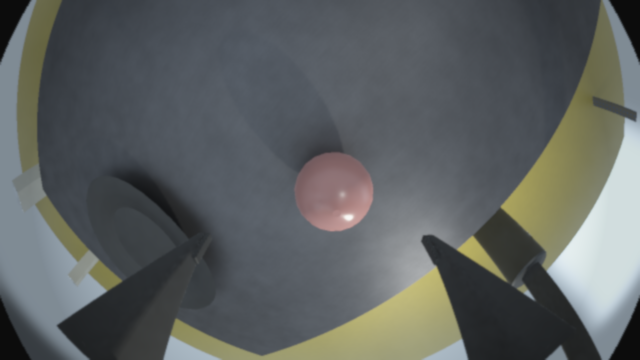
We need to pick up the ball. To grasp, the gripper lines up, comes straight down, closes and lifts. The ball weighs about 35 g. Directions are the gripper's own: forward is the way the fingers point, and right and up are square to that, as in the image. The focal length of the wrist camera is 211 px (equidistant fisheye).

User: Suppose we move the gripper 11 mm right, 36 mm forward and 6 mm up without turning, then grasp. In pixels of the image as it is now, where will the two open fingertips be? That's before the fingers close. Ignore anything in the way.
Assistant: (248, 192) and (416, 193)

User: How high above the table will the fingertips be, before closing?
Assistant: 29 mm

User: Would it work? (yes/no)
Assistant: yes
